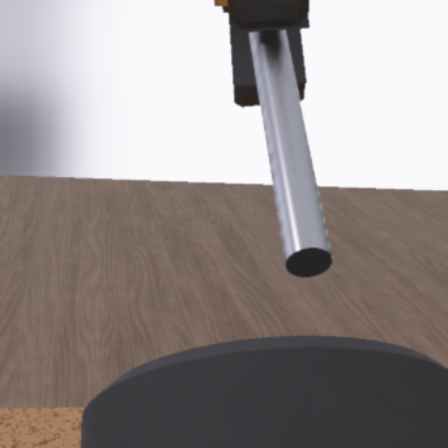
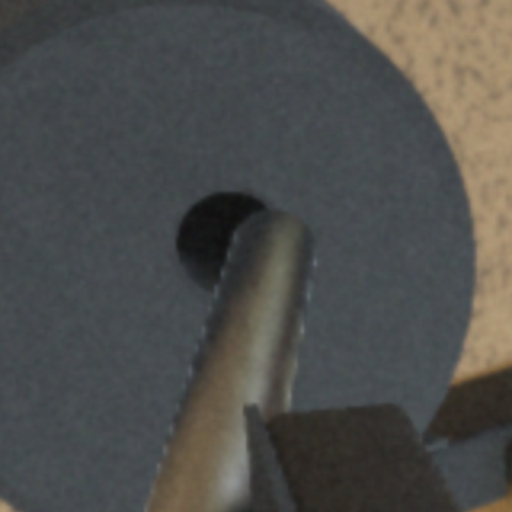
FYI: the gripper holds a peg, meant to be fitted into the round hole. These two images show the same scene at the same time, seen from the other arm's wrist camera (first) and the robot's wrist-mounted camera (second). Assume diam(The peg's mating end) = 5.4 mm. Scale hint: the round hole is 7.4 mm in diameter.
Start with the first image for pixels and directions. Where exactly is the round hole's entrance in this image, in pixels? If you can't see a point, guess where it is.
(291, 390)
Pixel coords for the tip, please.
(308, 262)
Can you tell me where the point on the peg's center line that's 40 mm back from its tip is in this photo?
(269, 46)
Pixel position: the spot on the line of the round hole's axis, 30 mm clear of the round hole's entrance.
(271, 157)
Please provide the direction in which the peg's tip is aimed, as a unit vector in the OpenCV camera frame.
[0.09, 0.76, -0.64]
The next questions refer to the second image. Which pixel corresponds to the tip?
(274, 250)
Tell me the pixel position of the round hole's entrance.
(229, 245)
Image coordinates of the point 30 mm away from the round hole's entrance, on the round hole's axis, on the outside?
(285, 381)
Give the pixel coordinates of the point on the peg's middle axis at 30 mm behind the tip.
(225, 439)
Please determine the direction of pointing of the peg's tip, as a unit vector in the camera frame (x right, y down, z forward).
[0.21, -0.13, 0.97]
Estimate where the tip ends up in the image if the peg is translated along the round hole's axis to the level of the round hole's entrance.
(248, 198)
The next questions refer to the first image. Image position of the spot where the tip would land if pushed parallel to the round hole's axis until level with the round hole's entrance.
(321, 383)
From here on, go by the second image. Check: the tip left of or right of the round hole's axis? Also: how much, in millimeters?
right, 1.3 mm
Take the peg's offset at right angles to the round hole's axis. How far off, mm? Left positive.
-1.3 mm
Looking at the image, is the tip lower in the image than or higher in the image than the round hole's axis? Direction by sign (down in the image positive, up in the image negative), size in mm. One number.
-3.3
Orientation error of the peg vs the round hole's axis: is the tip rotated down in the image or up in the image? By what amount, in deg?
up, 3°
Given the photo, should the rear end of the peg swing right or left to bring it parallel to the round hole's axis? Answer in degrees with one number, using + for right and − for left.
11
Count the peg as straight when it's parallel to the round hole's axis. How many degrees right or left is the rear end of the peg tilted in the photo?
11° left.
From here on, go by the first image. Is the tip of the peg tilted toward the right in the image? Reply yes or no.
yes
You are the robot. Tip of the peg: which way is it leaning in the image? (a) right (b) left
a
